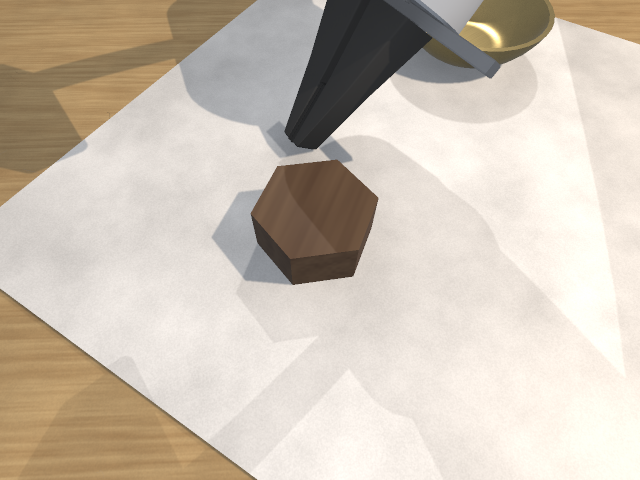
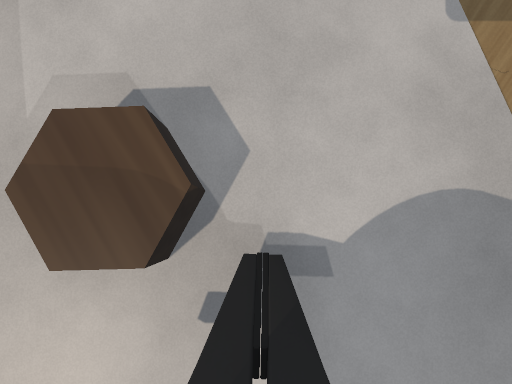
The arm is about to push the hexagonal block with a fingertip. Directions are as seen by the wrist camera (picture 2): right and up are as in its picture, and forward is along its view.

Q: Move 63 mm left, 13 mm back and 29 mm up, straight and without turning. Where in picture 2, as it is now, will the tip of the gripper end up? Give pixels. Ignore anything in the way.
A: [62, 184]

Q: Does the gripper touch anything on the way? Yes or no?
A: Yes
